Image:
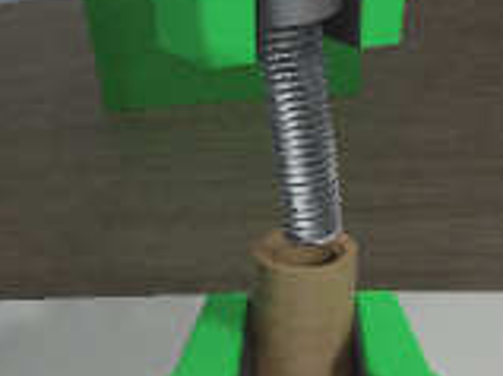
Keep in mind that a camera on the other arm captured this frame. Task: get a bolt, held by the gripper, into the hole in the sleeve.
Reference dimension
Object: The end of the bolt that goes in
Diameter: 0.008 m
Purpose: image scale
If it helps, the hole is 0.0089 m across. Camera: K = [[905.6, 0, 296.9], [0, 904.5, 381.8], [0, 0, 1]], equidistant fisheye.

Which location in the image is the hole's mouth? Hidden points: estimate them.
[303, 247]

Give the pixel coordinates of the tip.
[313, 231]

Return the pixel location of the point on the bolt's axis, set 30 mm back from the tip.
[288, 16]

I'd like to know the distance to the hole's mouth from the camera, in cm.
11.9 cm

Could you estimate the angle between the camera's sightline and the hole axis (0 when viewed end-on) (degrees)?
63 degrees

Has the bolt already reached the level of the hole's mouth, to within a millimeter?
Yes

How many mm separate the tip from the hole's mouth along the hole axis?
0.9 mm

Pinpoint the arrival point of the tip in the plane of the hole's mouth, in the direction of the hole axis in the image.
[313, 237]

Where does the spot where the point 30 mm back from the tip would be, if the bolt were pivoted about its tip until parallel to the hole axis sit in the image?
[318, 9]

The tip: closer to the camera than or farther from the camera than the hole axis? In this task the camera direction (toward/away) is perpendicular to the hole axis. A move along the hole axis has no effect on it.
Farther

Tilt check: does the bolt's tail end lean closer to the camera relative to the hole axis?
Yes

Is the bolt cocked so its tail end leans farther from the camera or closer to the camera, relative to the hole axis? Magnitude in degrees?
Closer, 5 degrees

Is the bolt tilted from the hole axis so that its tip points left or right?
Right
